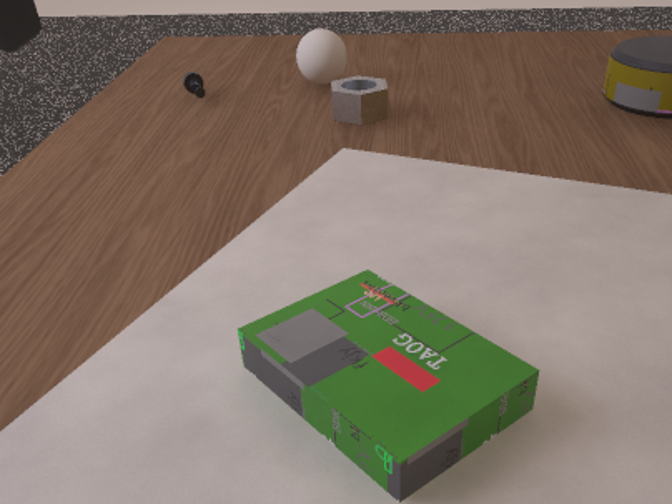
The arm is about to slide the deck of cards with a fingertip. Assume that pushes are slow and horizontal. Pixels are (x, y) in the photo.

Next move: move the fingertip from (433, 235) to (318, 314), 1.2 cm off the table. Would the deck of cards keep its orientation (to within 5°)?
No
